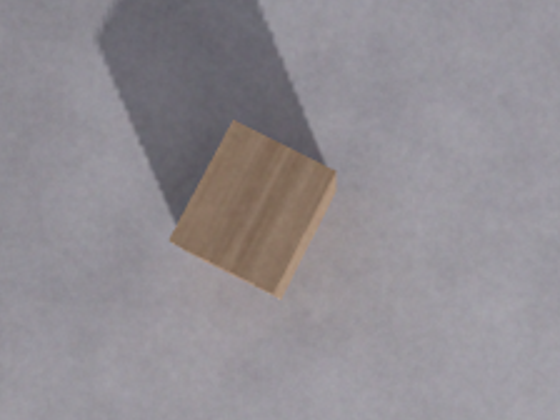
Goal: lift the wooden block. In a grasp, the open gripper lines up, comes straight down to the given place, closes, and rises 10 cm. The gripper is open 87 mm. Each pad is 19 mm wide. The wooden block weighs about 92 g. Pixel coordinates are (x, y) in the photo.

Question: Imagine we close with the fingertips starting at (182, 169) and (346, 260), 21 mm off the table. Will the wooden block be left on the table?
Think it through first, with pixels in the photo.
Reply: Way in: clear.
The fingers overlap it by 31 mm from their tips.
Width at the pads: 49 mm
Once gripped, the pads press on it head-on.
Weight: about 92 g
Center of mass: (258, 214), 2 mm horizontally from the middle of where it's gripped
The pads can hold that.
Answer: No
